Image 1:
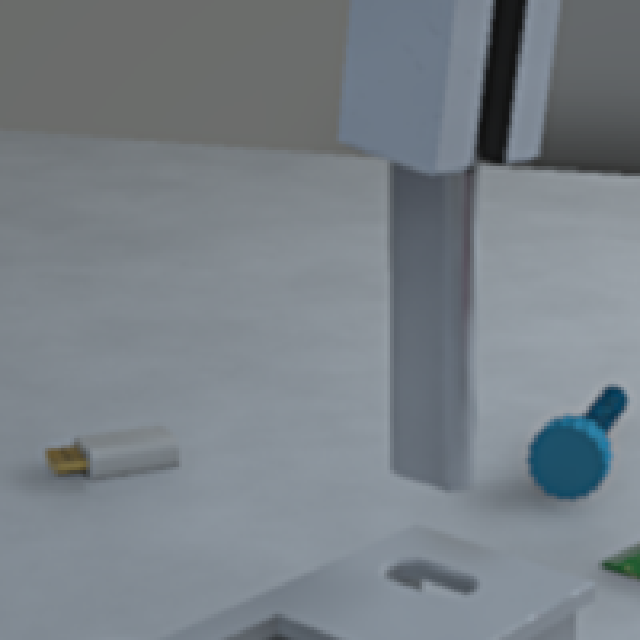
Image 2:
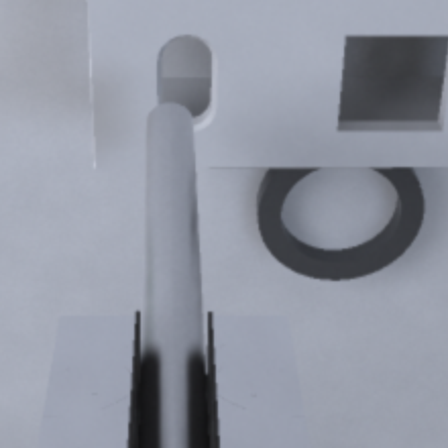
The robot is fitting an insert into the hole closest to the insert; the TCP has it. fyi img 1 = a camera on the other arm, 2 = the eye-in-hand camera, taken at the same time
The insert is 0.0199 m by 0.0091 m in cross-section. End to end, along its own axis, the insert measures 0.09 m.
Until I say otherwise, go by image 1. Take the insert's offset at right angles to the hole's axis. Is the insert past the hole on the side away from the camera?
Yes
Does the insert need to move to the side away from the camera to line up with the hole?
No
